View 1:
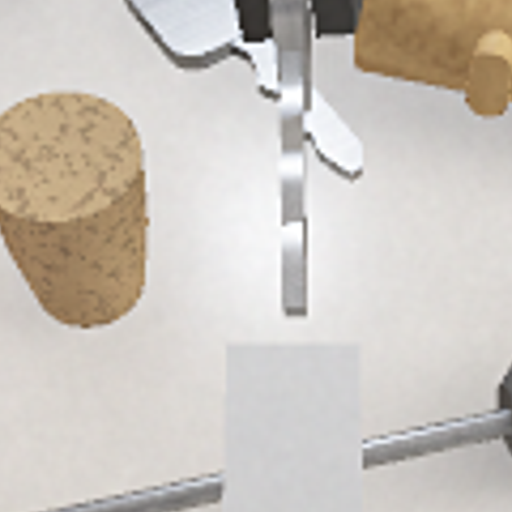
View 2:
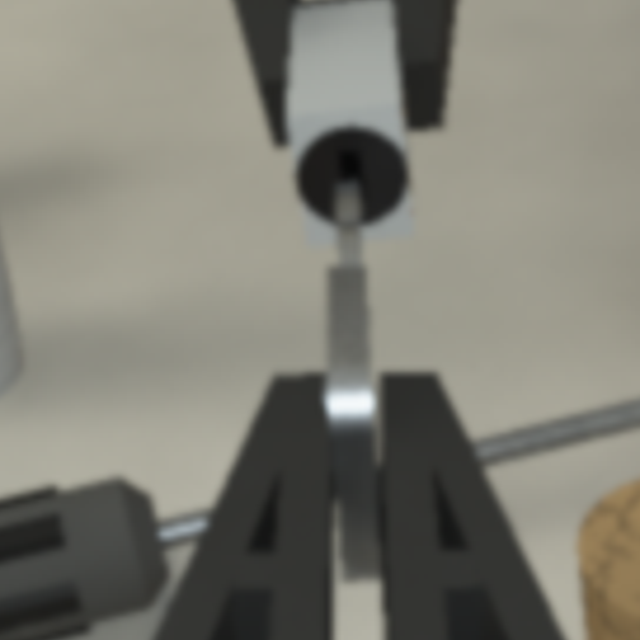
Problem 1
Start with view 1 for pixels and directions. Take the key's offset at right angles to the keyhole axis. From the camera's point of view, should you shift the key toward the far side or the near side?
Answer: The far side

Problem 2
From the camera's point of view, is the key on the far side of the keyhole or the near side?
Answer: The near side
